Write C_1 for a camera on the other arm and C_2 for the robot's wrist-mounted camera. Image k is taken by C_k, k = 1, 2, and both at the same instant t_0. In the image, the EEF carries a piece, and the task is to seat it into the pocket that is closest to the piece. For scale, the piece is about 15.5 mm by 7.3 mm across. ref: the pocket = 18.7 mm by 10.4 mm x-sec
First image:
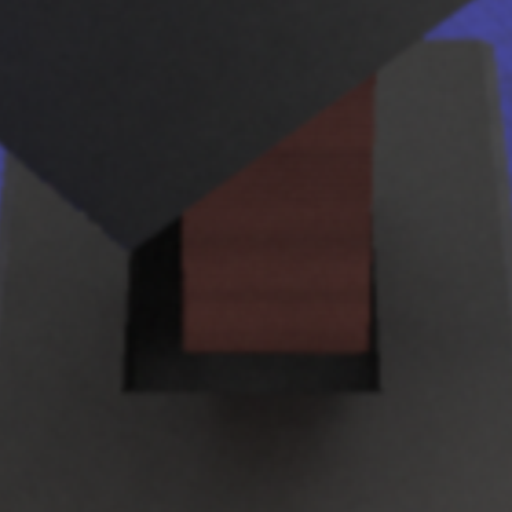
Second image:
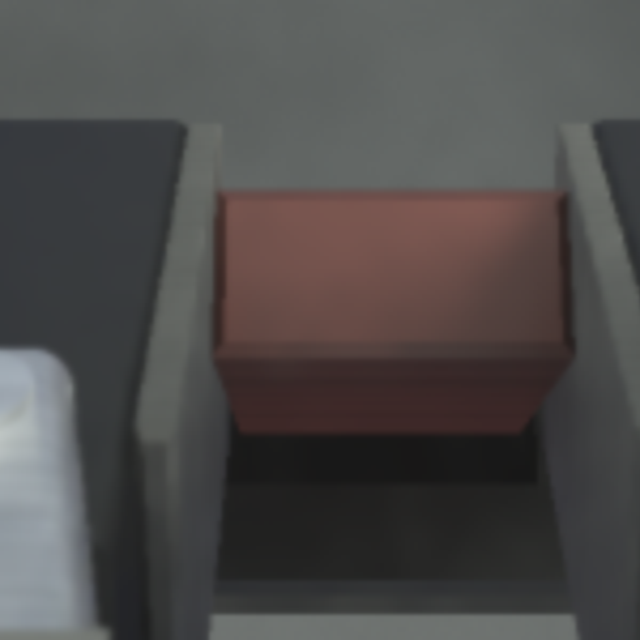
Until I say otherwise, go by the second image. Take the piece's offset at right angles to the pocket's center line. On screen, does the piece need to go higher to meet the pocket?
No
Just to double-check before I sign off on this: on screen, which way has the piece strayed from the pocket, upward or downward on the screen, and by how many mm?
Upward, 1 mm
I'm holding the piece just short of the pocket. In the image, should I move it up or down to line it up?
down
